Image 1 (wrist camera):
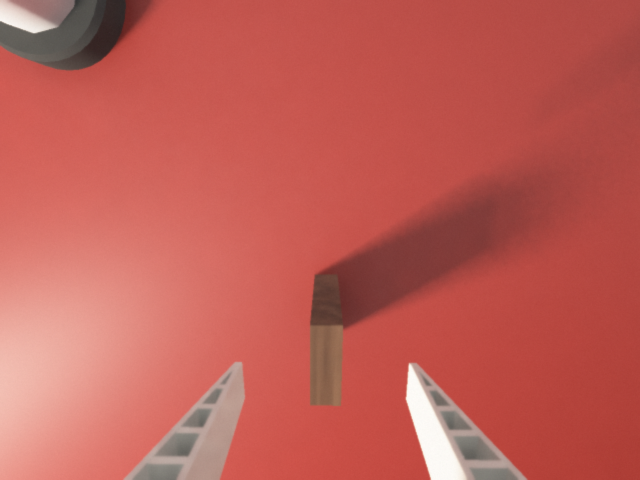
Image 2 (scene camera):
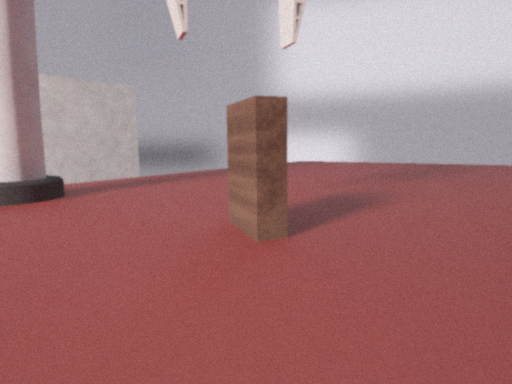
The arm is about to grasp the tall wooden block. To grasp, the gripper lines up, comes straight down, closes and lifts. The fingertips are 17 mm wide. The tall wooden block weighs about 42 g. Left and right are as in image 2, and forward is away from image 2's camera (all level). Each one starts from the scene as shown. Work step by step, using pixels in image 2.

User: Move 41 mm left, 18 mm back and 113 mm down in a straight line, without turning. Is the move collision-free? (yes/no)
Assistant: Path of the gripper's tip: (238, 41) to (173, 224)
Height above the table: 116 mm to 3 mm
After 65 mm, a finger hits the tall wooden block at (252, 106).
Answer: no

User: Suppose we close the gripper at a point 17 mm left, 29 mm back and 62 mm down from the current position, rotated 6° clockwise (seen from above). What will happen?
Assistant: Open fingertips: (146, 141) and (264, 139)
Their height above the table: 54 mm
Way in: a finger hits the tall wooden block at (273, 101).
Answer: A finger hits the tall wooden block on the way in.
